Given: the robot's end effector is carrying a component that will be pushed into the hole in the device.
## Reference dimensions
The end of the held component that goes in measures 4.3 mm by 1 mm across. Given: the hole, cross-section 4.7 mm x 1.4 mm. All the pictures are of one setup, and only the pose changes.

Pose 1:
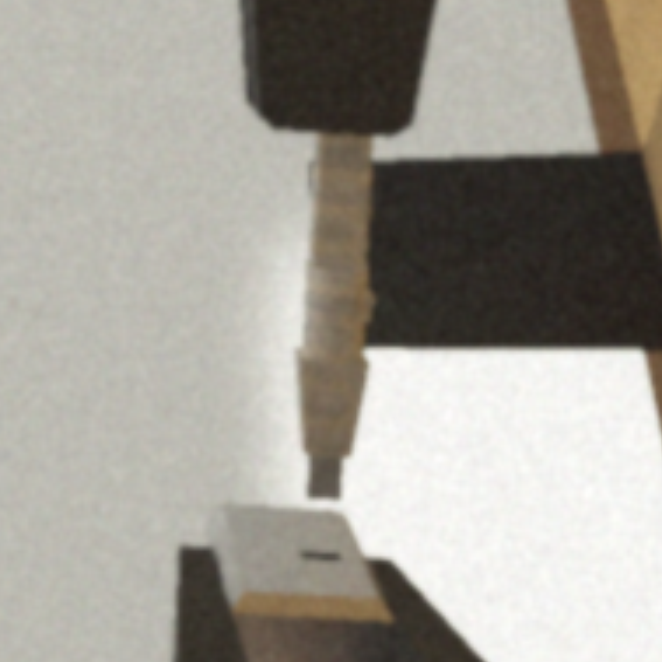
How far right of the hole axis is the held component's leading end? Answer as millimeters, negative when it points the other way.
0
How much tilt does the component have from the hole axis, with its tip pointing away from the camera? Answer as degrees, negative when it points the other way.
0
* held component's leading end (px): (323, 499)
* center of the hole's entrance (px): (320, 556)
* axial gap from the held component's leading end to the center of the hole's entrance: 7 mm

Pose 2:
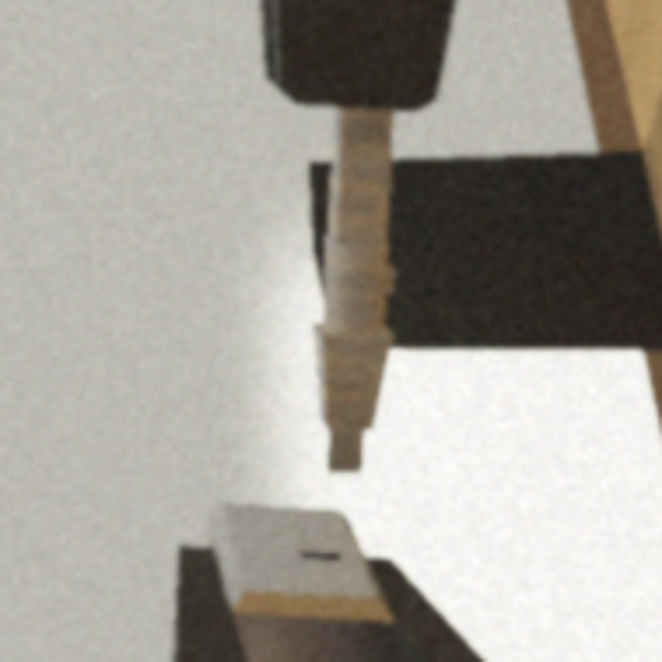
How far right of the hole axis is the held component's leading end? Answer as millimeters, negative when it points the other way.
2
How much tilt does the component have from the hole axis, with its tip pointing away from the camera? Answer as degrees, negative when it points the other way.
1
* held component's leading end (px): (344, 472)
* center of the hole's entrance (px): (320, 556)
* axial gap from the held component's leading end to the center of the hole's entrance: 10 mm

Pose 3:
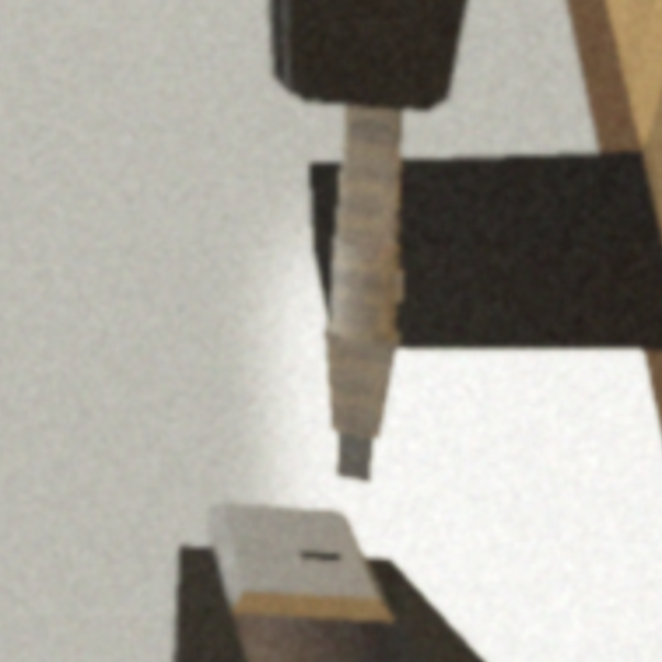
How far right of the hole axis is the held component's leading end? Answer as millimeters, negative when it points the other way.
3
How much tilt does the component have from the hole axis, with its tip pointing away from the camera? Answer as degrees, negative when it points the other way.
0
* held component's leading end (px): (353, 479)
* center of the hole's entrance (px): (320, 556)
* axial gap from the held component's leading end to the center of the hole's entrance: 10 mm

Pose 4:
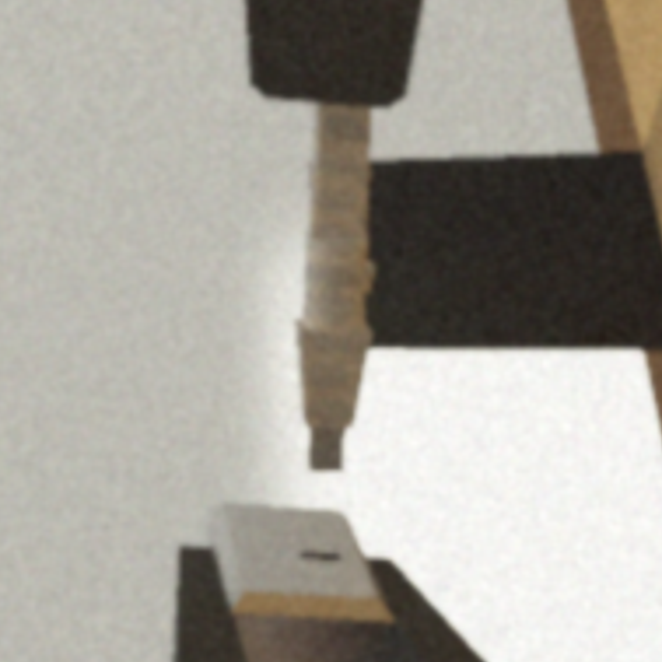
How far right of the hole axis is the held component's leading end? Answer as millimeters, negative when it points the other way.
0
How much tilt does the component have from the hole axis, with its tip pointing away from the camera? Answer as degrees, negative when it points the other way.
0
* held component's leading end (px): (325, 470)
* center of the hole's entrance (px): (320, 556)
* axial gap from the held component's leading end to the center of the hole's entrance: 10 mm

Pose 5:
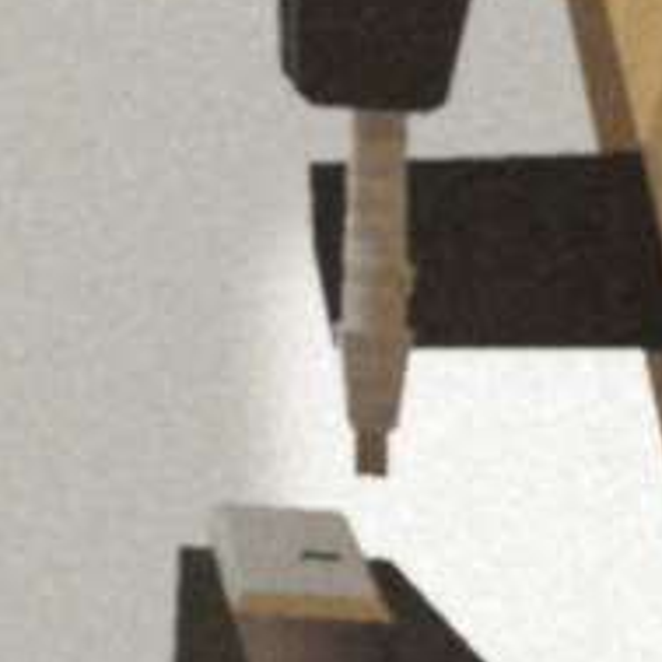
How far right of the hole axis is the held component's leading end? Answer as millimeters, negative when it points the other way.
5
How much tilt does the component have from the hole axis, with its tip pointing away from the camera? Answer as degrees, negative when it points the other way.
-5
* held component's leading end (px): (370, 477)
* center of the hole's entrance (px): (320, 556)
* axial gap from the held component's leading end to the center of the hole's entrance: 10 mm

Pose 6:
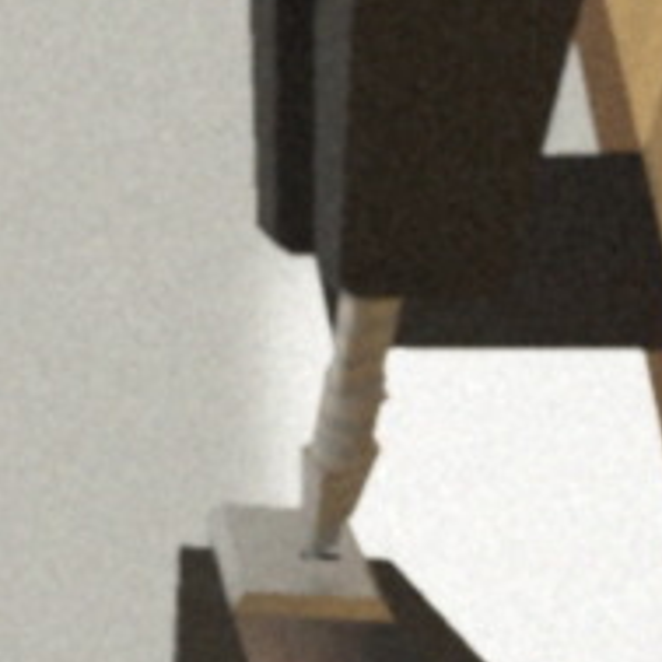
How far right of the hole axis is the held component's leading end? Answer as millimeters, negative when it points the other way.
0
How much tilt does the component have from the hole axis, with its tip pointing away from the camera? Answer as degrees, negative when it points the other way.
26
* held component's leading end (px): (320, 549)
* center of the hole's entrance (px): (320, 556)
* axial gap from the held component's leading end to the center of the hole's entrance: 2 mm

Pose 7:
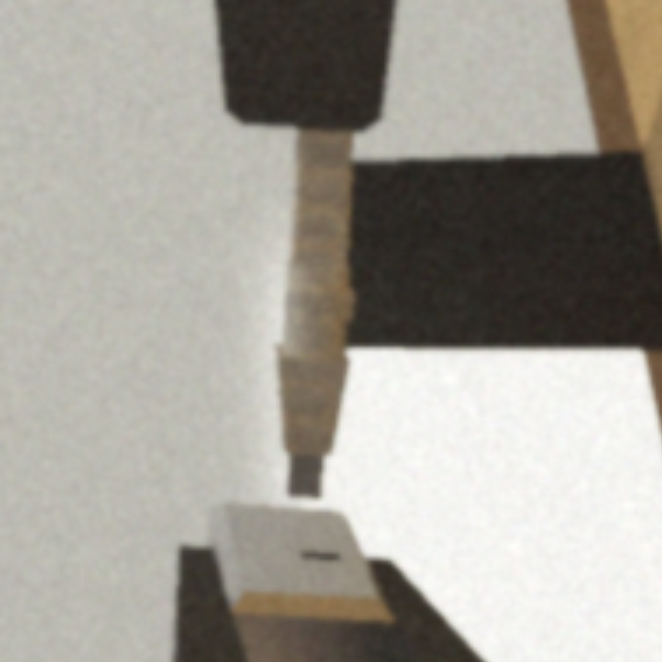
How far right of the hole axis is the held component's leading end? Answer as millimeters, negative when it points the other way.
-2
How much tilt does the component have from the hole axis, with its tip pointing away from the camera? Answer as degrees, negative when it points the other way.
0
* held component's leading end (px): (304, 497)
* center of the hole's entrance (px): (320, 556)
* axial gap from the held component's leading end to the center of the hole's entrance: 7 mm

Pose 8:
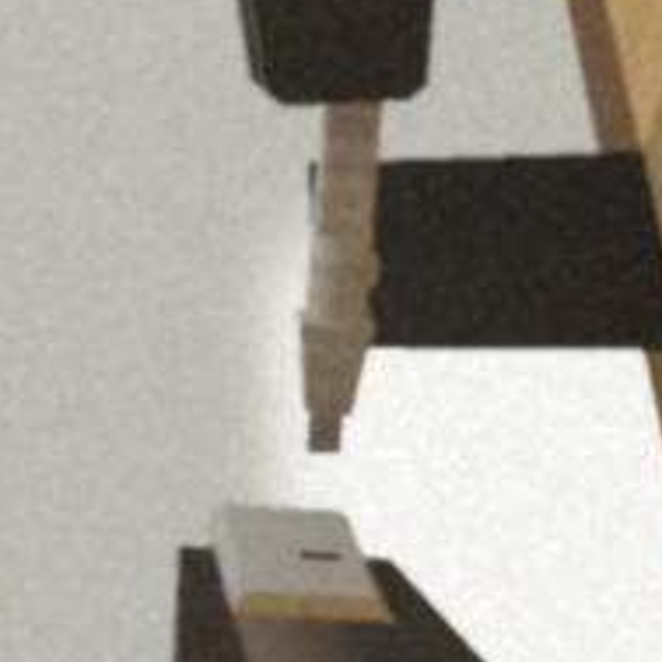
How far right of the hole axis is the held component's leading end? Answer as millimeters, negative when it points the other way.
0
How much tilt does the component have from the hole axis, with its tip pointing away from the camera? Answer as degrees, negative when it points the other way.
7
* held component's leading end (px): (323, 452)
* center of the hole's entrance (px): (320, 556)
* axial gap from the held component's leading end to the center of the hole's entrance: 11 mm
